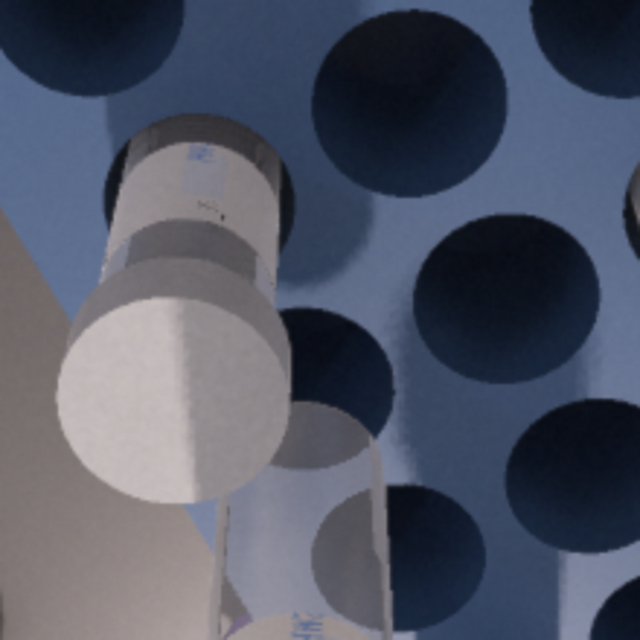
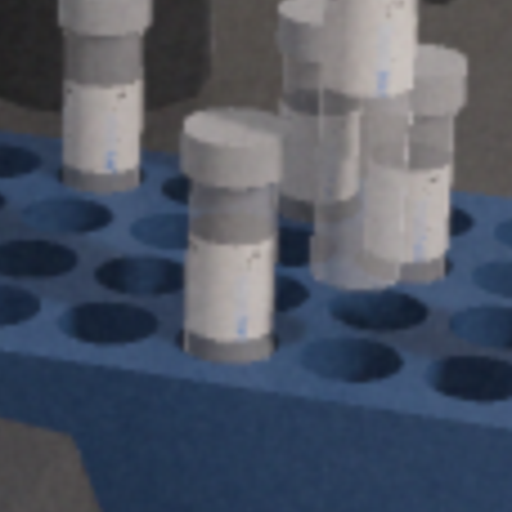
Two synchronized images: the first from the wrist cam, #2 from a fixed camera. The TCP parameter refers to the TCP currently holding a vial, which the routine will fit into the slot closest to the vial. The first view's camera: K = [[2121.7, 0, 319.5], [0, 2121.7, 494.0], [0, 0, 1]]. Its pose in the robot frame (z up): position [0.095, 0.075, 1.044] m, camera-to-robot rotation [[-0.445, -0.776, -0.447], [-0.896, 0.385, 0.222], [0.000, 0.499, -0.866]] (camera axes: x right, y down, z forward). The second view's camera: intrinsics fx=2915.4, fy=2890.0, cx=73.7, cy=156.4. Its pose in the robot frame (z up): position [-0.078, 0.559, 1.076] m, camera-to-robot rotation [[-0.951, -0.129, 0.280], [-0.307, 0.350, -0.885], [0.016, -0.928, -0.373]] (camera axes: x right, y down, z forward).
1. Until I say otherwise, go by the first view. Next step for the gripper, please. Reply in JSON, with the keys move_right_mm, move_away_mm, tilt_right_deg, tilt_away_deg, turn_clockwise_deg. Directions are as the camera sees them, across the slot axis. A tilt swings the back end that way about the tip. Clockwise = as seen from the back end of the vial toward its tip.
{"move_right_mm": 0.0, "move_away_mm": 0.0, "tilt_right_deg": 0, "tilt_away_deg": 0, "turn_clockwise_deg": 0}
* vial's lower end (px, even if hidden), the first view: [302, 469]
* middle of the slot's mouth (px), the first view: [303, 390]
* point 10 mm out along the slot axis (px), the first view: [302, 439]
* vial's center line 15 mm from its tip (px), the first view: [301, 555]
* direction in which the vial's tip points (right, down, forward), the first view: [0.00, -0.50, 0.87]
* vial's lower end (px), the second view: [355, 276]
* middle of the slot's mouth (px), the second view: [350, 359]
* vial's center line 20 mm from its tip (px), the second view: [361, 167]
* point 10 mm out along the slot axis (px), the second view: [353, 306]
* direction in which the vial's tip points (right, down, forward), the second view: [-0.02, 0.93, 0.37]
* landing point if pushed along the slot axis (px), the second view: [350, 359]
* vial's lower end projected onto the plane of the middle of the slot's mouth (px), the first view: [303, 390]
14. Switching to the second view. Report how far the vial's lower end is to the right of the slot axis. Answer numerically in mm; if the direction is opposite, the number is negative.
0.0
